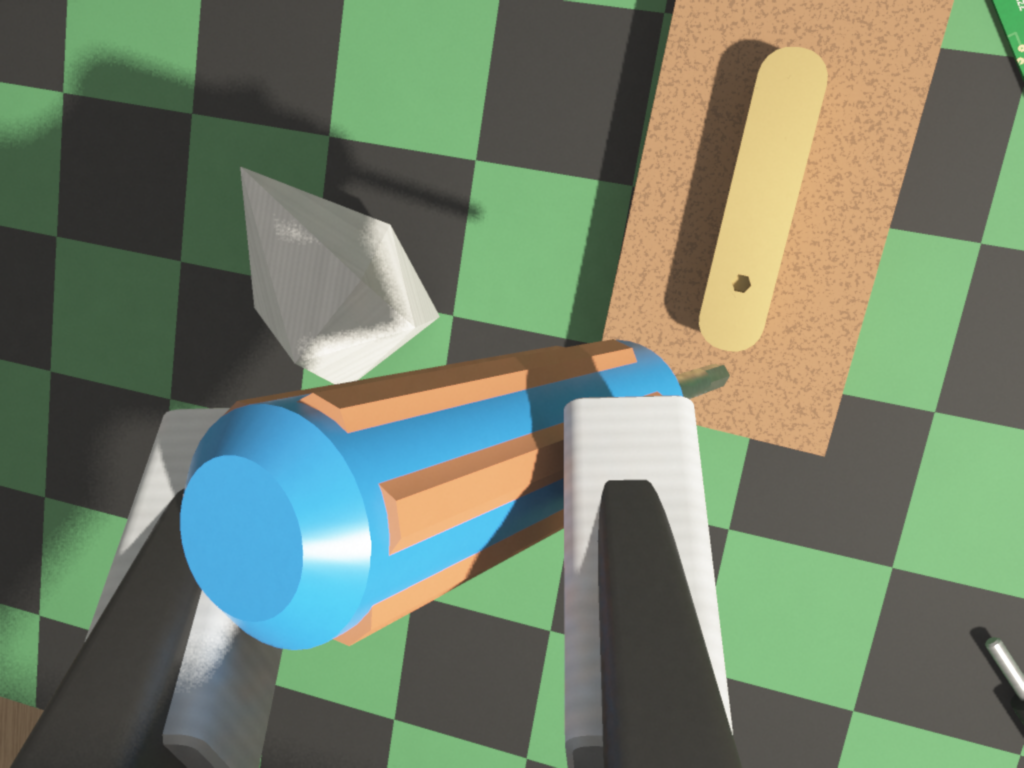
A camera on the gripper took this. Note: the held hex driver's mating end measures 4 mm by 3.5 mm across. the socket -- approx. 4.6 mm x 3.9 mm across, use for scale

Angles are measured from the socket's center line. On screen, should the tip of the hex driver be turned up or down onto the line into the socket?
up

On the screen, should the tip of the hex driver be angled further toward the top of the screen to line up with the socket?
Yes

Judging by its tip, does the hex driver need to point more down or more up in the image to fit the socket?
up

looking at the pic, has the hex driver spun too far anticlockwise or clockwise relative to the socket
anticlockwise

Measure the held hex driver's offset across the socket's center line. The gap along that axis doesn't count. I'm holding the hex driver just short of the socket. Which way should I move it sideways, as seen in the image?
Right.

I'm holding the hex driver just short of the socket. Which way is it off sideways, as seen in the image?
Left.

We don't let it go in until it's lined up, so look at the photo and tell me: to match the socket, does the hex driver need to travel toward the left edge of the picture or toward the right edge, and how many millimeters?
Toward the right edge, 3.0 mm

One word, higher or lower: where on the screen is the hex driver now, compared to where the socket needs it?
lower

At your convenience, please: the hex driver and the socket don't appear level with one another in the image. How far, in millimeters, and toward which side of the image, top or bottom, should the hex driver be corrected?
Toward the top, 8.9 mm

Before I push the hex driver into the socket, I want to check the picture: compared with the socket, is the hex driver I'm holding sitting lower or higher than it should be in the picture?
lower

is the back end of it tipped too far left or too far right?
left

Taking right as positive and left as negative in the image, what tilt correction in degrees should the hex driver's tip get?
-16°

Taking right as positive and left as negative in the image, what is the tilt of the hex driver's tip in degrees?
16°
